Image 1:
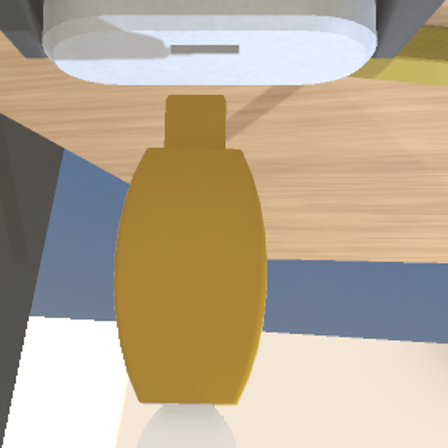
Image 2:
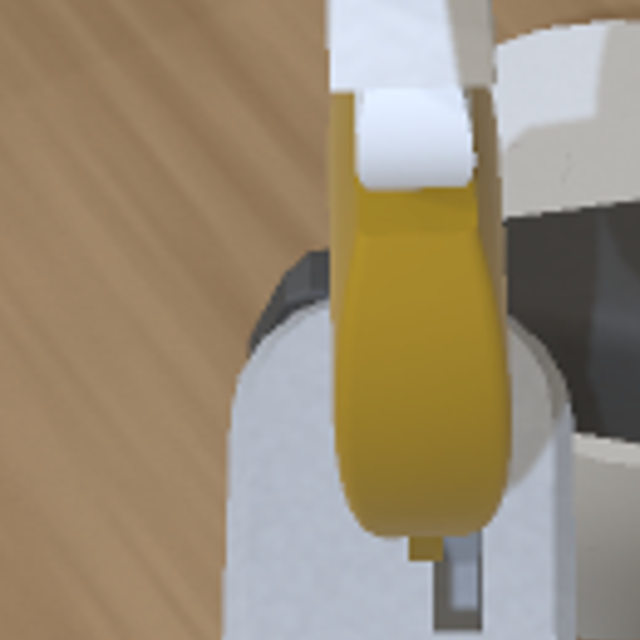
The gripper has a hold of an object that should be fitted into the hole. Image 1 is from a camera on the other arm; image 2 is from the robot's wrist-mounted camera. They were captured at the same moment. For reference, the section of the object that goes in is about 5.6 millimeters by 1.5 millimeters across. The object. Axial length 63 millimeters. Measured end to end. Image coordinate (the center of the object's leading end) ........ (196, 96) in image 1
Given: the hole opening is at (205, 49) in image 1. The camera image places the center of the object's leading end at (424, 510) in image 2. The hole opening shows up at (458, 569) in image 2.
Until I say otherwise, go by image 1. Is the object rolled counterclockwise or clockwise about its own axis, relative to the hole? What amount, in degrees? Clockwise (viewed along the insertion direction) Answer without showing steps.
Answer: Counterclockwise, 2°
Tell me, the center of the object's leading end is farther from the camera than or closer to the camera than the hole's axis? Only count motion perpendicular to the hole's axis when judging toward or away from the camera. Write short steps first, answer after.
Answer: Image 1: leading end at (196, 96), hole at (205, 49)
Image 2: leading end at (424, 510), hole at (458, 569)
Let g be the gap along the axis, d the offset away from image 1's camera, and s the offset to the right in image 1
s ≈ -0.8 mm
In image 1 it looks 4.3 mm out along the axis: 0.93 g + 0.37 d = 4.3
In image 2 it looks -1.7 mm across the axis (right is positive): -1.0 d + 0.06 s = -1.7
Solving: g = 4.0 mm, d = 1.7 mm
So: Farther
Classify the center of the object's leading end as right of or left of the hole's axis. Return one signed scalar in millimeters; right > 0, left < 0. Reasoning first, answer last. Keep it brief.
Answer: Leading end at (196, 96), hole at (205, 49)
Gap along the axis ≈ 4.0 mm
Pushed straight in, it lands at (196, 55)
Its miss has a component of 8.5 px left
Scale that way ≈ 10.73 px/mm
Offset = 8.5 / 10.73 = 0.8 mm
So: -0.8
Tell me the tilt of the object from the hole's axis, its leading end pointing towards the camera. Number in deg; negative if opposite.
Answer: 2
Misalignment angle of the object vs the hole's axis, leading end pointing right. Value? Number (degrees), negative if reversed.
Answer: 1
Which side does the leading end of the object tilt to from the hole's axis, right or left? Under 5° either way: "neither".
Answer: neither
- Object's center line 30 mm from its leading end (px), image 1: (188, 422)
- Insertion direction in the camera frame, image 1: [0.00, -0.98, 0.19]
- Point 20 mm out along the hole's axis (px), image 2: (476, 342)
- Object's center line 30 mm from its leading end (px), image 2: (413, 110)
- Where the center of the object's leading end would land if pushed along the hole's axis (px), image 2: (422, 552)
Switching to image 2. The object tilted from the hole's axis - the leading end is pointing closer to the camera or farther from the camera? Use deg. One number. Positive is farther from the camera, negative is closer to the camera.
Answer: -1
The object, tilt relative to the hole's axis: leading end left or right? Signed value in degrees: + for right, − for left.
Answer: 2
